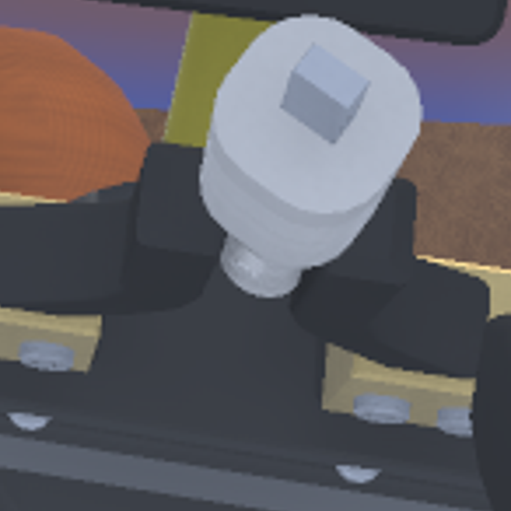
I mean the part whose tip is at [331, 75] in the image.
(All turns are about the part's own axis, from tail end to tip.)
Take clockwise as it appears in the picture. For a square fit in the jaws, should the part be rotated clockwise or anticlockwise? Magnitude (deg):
anticlockwise, 30°
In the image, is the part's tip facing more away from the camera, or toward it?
toward
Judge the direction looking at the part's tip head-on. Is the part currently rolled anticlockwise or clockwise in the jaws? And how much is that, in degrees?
clockwise, 30°
